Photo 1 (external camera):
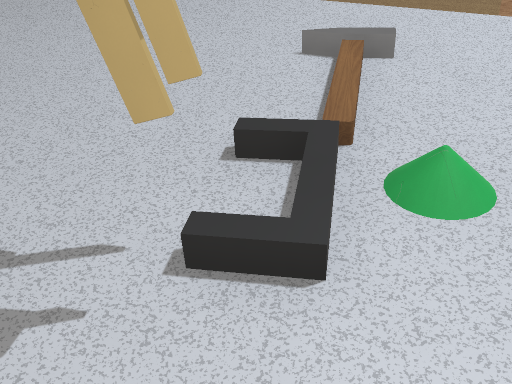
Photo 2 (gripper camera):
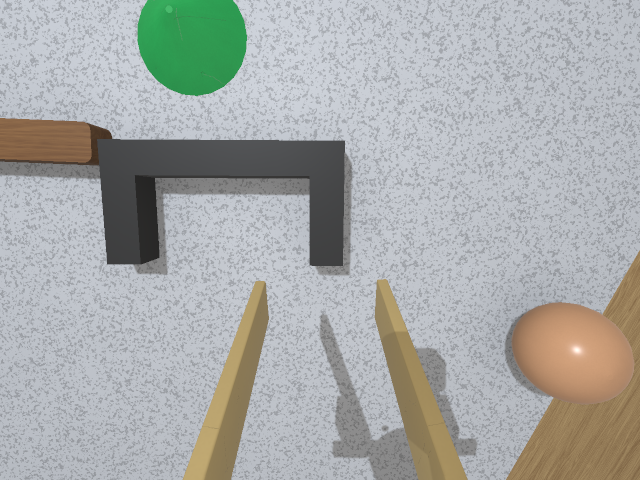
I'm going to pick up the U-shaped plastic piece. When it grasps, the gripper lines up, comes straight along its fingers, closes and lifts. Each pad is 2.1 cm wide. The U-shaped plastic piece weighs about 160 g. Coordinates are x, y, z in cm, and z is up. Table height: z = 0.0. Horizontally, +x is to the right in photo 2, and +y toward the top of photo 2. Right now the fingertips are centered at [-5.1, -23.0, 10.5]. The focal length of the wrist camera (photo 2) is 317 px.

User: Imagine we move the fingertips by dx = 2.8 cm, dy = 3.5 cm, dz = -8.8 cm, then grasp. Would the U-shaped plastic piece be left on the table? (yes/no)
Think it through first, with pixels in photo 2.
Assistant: Open fingertips: [325, 214] and [394, 213]
Their height above the table: 1.6 cm
Way in: a finger hits the U-shaped plastic piece at [325, 233].
Answer: yes

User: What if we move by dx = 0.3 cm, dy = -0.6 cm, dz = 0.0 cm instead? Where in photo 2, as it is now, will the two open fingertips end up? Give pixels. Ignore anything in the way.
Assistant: [273, 312] and [380, 311]

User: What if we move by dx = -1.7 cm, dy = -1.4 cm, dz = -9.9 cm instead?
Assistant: [267, 277] and [330, 276]

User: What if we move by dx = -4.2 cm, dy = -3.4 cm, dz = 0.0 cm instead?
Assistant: [179, 369] and [283, 368]

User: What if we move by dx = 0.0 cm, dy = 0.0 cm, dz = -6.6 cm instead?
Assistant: [283, 268] and [358, 267]

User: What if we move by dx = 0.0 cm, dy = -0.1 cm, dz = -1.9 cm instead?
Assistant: [273, 291] and [369, 290]

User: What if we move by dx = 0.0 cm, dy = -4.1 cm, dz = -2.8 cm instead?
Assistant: [277, 355] and [365, 353]

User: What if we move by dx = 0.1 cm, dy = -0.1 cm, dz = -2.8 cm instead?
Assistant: [278, 285] and [368, 284]

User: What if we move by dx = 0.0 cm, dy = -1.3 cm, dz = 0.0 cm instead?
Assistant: [268, 327] and [374, 325]
